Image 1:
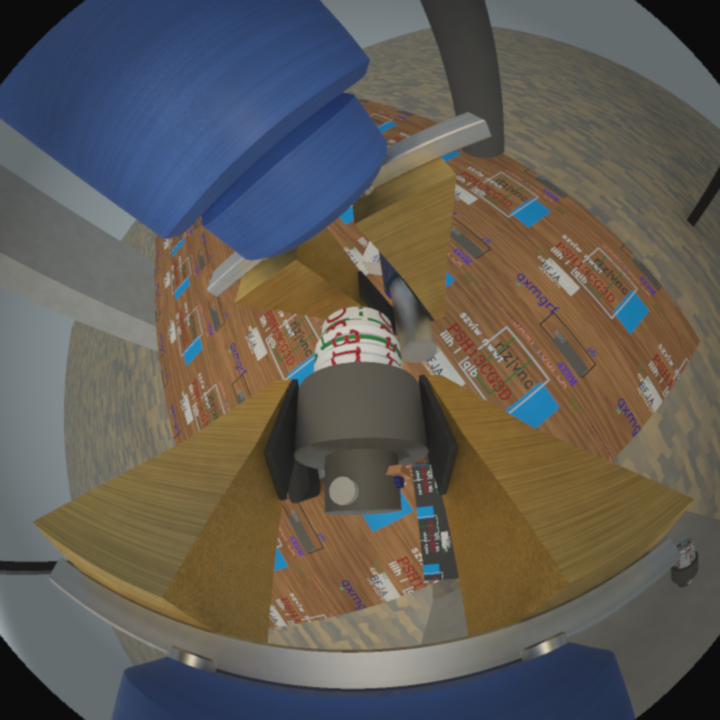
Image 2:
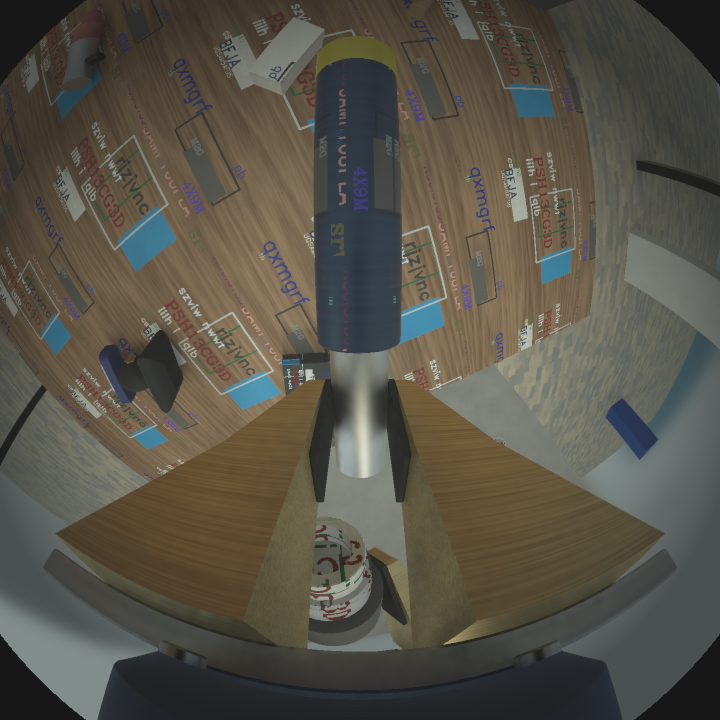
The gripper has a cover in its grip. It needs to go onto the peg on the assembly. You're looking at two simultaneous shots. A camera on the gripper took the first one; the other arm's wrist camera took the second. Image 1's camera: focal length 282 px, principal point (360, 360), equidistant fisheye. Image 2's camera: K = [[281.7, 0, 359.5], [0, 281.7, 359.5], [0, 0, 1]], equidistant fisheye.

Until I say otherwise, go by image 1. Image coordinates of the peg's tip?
(418, 352)
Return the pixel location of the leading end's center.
(357, 331)
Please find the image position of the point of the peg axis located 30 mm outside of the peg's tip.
(429, 417)
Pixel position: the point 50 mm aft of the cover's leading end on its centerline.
(362, 480)
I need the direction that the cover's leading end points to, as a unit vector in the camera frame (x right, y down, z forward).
[-0.03, -0.82, 0.57]
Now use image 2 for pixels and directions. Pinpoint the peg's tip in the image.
(360, 461)
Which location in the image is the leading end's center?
(320, 548)
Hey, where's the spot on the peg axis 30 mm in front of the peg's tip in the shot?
(361, 517)
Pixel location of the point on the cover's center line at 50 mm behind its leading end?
(334, 609)
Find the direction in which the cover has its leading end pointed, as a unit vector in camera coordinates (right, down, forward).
[-0.01, -0.95, -0.33]
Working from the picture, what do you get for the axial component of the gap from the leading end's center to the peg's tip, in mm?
6 mm
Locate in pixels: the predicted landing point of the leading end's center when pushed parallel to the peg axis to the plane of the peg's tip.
(317, 537)
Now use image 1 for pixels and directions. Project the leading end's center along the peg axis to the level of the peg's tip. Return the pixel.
(356, 319)
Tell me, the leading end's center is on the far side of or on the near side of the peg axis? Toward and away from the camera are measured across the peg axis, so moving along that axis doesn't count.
Near side
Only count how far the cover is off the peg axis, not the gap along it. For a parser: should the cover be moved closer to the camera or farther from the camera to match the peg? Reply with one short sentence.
It should be moved farther from the camera.
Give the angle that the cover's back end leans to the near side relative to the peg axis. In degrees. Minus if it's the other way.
0
